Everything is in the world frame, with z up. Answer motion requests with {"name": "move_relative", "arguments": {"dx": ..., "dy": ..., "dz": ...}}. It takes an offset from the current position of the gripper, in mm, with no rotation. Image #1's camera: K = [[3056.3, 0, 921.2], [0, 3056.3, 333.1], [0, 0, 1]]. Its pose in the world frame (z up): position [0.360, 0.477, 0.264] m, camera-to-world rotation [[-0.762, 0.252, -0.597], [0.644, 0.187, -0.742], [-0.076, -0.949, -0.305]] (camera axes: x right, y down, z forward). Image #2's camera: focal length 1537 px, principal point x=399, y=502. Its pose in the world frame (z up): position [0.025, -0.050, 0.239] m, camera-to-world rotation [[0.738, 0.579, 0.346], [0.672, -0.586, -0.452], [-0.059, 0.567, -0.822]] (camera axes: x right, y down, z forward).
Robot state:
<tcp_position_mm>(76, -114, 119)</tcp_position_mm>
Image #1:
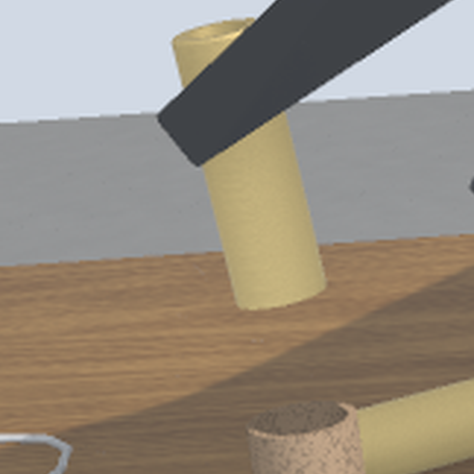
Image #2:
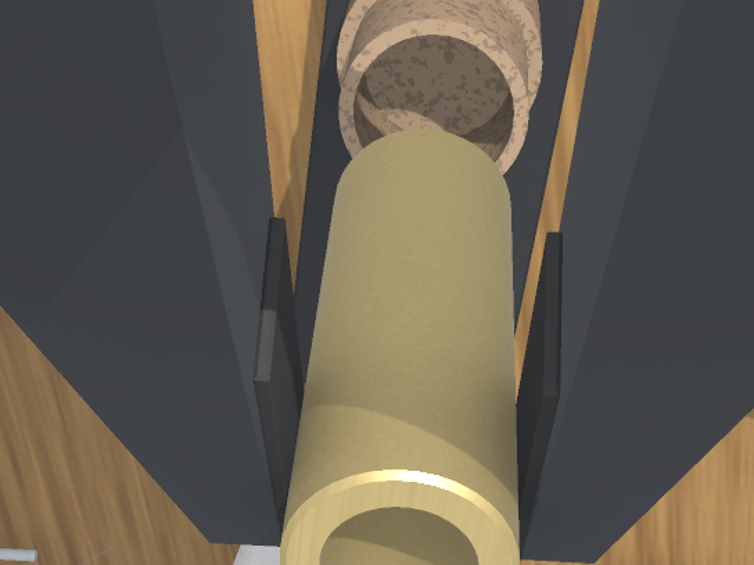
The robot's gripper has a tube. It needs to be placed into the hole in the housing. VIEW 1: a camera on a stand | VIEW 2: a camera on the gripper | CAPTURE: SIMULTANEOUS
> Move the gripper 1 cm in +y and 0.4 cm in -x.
{"name": "move_relative", "arguments": {"dx": -4, "dy": 10, "dz": 0}}
